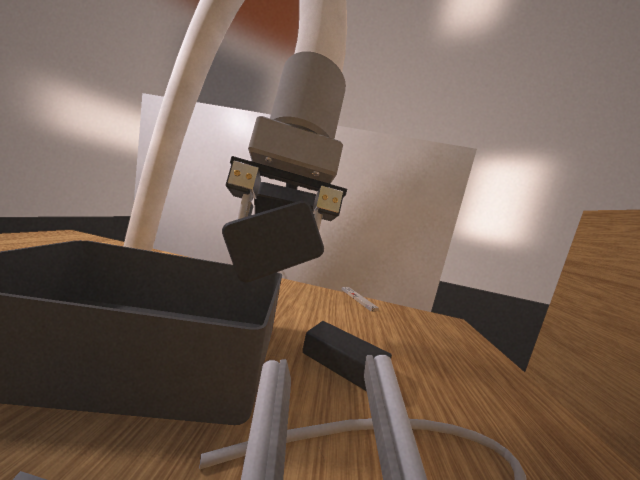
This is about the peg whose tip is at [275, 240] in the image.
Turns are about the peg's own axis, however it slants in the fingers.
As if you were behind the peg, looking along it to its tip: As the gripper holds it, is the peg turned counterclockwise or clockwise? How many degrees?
clockwise, 32°
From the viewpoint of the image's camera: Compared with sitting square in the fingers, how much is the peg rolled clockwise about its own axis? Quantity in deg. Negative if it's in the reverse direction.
-32
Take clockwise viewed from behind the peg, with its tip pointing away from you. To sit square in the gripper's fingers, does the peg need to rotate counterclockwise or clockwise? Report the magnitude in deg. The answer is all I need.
counterclockwise, 32°
